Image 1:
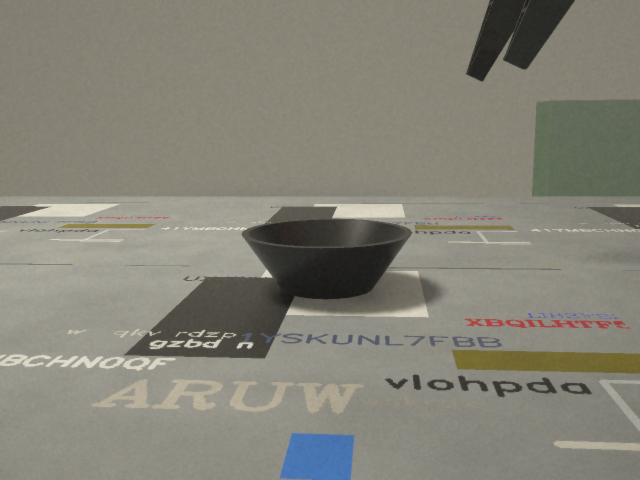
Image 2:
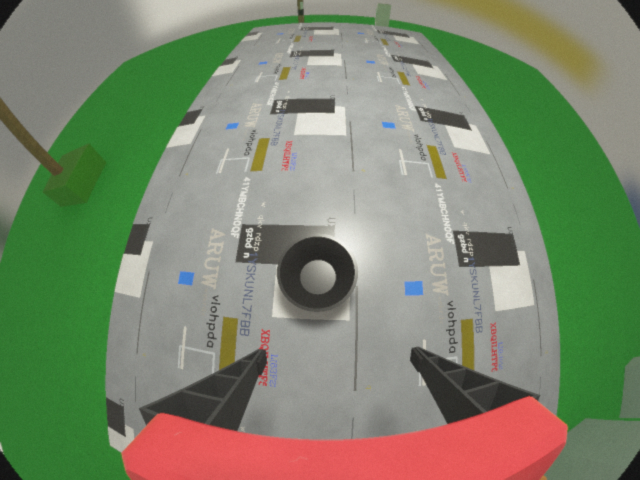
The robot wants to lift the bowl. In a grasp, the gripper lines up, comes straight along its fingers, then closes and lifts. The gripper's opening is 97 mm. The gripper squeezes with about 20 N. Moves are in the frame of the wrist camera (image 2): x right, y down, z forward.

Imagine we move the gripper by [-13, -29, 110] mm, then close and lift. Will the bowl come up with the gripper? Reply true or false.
true
